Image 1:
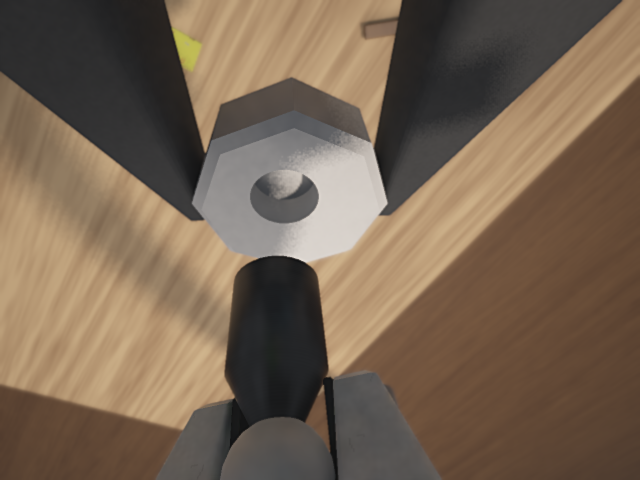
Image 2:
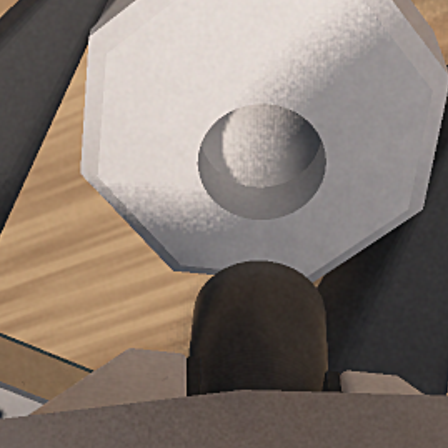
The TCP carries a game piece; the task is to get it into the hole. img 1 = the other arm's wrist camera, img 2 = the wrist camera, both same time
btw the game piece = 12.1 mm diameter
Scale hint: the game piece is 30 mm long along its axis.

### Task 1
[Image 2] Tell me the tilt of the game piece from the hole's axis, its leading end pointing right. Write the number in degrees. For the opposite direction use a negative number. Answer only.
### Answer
2
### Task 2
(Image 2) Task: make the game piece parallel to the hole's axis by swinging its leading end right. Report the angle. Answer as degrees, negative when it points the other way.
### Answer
-2
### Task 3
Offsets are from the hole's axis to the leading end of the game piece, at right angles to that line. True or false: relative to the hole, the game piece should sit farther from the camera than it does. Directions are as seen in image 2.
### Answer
False
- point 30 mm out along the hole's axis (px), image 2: x=267, y=315
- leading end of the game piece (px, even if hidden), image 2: x=259, y=313
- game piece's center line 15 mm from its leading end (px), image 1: x=277, y=384
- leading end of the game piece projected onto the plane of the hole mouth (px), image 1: x=277, y=183
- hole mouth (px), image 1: x=284, y=198
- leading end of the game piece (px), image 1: x=276, y=282
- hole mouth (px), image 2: x=261, y=163
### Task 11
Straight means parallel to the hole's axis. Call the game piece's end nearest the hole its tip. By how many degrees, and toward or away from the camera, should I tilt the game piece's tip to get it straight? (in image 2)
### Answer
2 degrees, away from the camera.
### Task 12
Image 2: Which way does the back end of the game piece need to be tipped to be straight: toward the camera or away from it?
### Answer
The back end needs to be tipped toward the camera.
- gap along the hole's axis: 23.4 mm
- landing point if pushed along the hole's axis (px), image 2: x=256, y=196
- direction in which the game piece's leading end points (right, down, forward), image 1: [-0.09, -0.69, 0.72]
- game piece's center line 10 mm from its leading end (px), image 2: x=257, y=379
